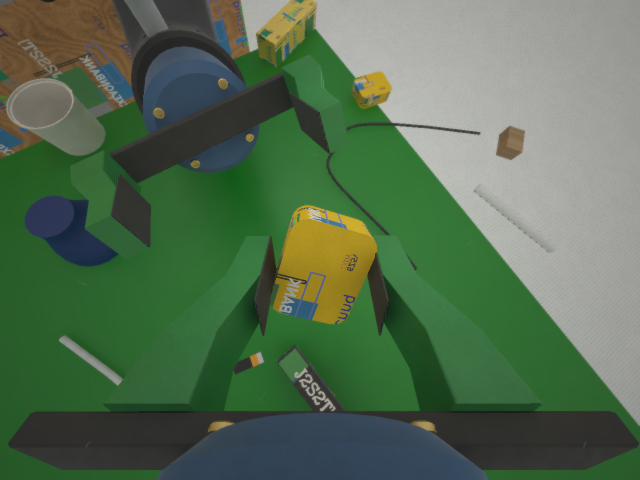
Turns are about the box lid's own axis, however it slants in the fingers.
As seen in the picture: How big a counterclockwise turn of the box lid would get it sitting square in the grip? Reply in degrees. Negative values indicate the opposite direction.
+18
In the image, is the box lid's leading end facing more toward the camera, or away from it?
Away
